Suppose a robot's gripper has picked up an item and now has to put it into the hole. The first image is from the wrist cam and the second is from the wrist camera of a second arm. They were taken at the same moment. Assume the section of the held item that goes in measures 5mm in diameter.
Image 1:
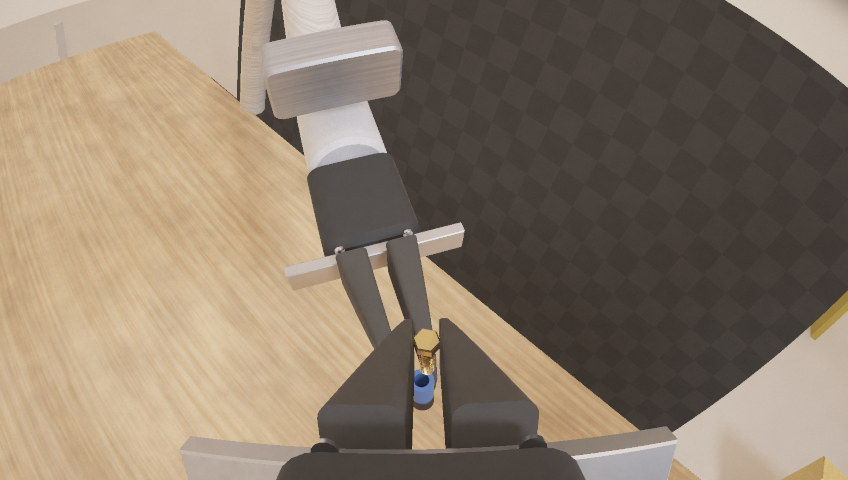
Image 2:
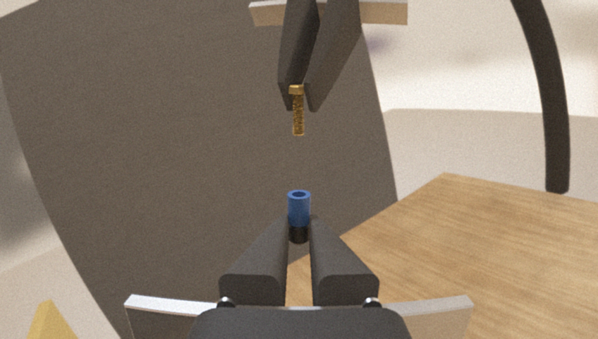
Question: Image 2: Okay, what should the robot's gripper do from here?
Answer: Move the item 7.0 mm toward the camera. Then guide it straight in.
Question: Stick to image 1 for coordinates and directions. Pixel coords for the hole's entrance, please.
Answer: (421,380)
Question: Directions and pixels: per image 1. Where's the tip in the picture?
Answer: (427,368)
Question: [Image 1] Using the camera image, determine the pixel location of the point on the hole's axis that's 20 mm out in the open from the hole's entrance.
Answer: (420,358)
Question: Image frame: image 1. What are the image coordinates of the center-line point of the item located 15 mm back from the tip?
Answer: (426,348)
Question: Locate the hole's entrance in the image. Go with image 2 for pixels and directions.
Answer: (298,194)
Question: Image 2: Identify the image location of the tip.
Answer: (298,134)
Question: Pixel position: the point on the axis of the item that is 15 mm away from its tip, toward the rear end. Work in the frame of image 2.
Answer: (298,99)
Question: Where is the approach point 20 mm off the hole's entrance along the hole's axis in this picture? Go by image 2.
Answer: (298,149)
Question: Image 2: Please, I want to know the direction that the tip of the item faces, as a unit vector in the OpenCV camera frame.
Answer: [0.00, 0.95, 0.32]
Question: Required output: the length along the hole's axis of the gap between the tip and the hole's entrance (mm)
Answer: 25.0
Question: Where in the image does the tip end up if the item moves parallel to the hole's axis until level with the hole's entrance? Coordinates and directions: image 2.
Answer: (298,188)
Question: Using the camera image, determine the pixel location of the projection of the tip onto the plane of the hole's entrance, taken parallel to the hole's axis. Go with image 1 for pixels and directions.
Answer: (427,395)
